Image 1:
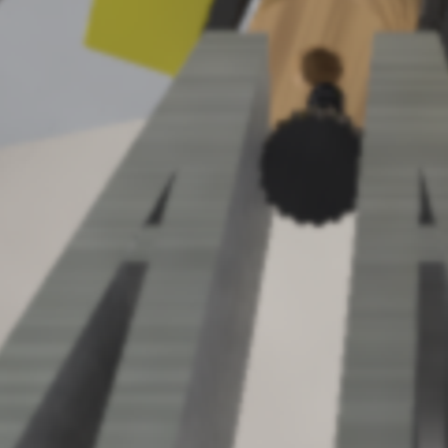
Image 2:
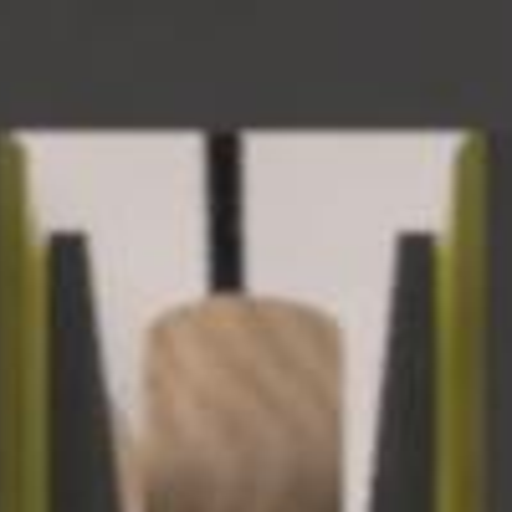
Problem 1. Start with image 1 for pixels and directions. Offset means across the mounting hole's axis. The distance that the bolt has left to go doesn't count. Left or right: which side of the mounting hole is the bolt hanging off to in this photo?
right

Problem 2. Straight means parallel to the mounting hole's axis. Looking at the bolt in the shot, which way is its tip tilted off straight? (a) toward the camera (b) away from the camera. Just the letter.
b

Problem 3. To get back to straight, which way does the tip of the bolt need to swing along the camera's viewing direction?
Toward the camera

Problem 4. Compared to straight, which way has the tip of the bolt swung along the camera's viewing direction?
Away from the camera
